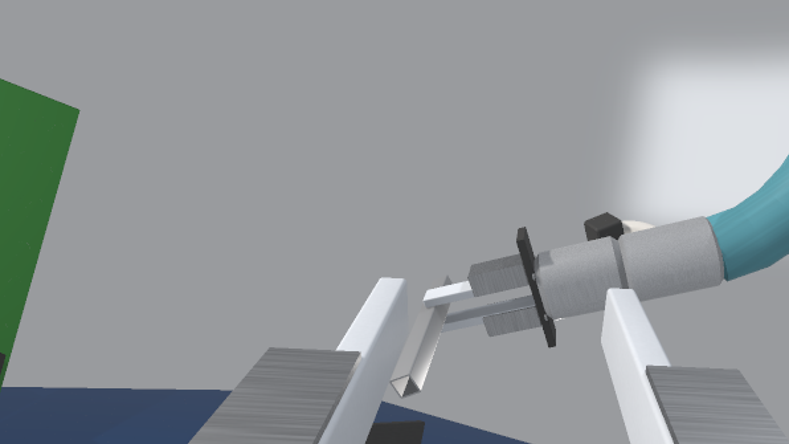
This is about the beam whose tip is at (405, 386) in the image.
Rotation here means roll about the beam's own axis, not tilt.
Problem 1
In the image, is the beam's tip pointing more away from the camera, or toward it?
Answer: Toward
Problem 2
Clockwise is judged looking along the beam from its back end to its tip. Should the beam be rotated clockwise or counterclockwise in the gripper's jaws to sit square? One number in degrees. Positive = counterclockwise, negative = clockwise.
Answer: 9
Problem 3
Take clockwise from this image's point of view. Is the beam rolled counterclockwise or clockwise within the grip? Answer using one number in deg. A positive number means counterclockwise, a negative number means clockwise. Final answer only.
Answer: 9
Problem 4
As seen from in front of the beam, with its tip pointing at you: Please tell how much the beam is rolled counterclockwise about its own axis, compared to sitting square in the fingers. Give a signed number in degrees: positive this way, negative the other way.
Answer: 9
